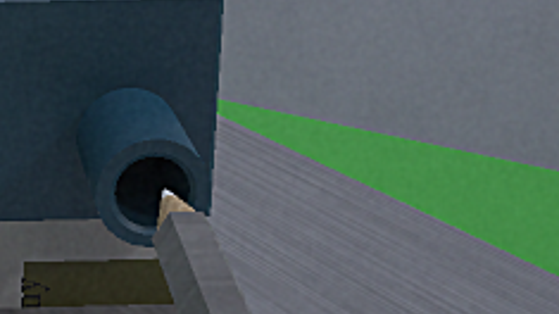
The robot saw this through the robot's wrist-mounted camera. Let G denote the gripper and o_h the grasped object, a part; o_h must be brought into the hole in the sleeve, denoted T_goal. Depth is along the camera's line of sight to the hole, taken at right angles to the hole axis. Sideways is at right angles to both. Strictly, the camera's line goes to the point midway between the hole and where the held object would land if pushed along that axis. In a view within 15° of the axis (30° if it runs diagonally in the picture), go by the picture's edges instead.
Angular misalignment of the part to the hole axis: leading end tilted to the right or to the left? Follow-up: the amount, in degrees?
1 degree right

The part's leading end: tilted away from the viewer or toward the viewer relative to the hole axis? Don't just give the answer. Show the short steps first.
Leading end at [165, 192]
30 mm back along its center line: [204, 287]
If it were straight, that would be at [206, 276]
The difference has a component of 9.7 px away from the viewer
At about 7.17 px/mm, that's 9.7 / 7.17 = 1.4 mm
Its rear end leans asin(1.4 / 30) = 3° that way, so its leading end points toward the viewer
So: toward

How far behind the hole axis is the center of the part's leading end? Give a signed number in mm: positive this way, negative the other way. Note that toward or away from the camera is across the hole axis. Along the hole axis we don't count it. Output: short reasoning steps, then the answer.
Leading end at [165, 192], hole at [153, 194]
Gap along the axis ≈ 11.4 mm
Pushed straight in, it lands at [153, 166]
Its miss has a component of 25.3 px toward the viewer
Scale that way ≈ 6.02 px/mm
Offset = 25.3 / 6.02 = 4.2 mm
So: -4.2

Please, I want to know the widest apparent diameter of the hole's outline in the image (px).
76

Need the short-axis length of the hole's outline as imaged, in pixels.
69

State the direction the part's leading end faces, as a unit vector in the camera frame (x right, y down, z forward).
[-0.01, -0.44, 0.90]

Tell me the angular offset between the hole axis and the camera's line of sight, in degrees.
23

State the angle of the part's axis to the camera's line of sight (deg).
26

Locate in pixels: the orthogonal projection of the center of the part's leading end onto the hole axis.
[165, 221]
